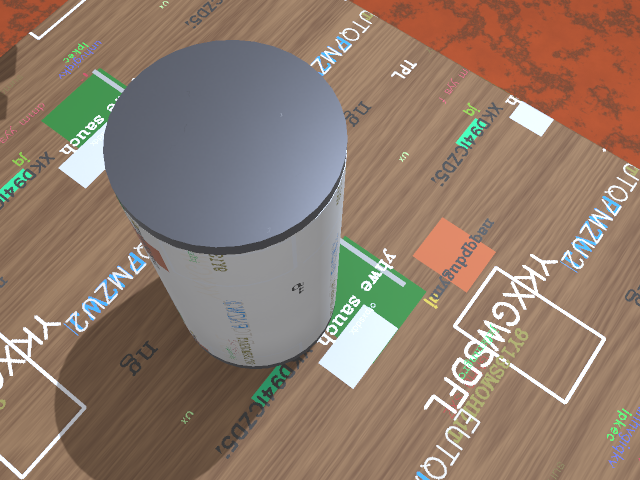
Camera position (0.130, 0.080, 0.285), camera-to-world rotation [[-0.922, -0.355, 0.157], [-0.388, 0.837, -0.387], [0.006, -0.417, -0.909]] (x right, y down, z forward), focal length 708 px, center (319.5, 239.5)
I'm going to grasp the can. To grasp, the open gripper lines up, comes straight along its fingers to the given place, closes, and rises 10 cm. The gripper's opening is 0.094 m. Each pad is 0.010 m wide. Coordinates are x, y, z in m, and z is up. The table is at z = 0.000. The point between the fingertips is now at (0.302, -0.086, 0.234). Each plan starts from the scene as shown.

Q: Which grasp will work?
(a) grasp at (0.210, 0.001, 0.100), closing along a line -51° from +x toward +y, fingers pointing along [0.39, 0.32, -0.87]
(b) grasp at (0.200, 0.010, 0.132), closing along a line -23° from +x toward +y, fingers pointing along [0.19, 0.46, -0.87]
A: (a)
